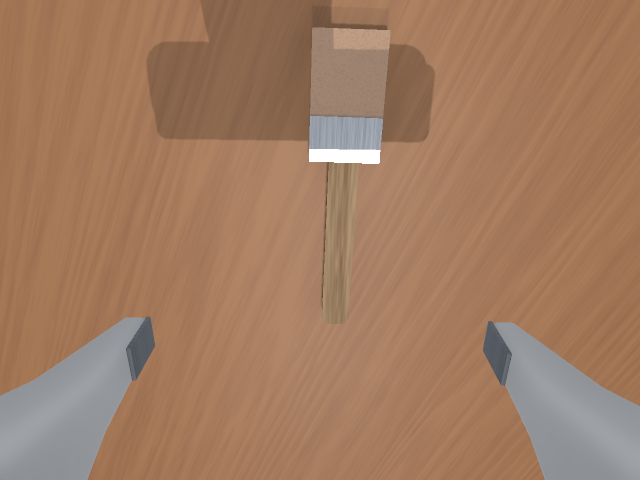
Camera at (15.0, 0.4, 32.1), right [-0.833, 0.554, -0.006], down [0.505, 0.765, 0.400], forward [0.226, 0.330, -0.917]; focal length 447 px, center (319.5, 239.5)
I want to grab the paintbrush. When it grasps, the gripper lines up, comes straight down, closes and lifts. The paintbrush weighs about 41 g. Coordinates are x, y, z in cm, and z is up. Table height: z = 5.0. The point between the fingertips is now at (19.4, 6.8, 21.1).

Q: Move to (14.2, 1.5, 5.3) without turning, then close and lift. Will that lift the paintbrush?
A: Yes

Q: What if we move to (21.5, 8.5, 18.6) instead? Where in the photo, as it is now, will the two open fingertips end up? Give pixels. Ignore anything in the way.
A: (166, 347) and (430, 351)

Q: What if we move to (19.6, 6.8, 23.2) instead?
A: (121, 380) and (506, 385)

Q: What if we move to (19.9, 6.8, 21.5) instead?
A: (137, 344) and (475, 349)

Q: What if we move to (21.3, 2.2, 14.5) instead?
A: (98, 176) and (338, 179)
